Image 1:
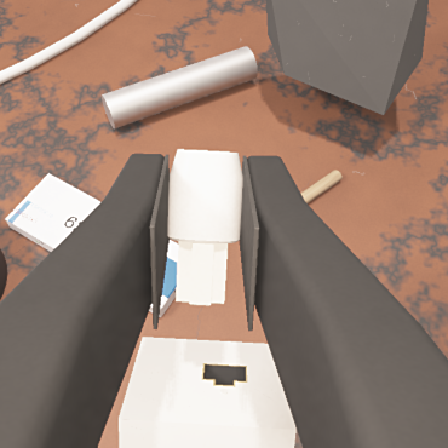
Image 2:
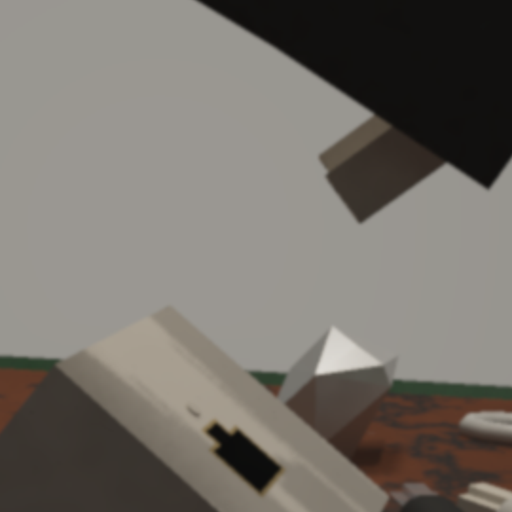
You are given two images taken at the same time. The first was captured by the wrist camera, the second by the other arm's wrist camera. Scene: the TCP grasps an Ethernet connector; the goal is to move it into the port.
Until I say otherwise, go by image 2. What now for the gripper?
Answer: Tilt the Ethernet connector's rear end 15 degrees left, pivoting on its tip. Roll it 3 degrees clockwise, as seen from its rear end. Shift the Ethernet connector 10.6 mm right and 7.5 mm toward the camera. Then guide it straight in.
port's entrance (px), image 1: (224, 372)
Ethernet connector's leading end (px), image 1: (200, 299)
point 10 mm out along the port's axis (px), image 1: (226, 342)
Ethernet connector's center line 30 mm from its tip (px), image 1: (206, 177)
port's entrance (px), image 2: (248, 460)
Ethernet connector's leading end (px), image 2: (348, 194)
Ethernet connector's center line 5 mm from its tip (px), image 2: (384, 168)
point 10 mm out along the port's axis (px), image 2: (304, 395)
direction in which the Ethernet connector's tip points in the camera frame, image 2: [-0.77, 0.57, 0.29]
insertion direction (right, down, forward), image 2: [-0.60, 0.76, 0.25]
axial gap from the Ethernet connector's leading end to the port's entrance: 29.2 mm
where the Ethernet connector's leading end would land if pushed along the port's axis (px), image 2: (190, 384)
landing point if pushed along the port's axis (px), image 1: (197, 396)
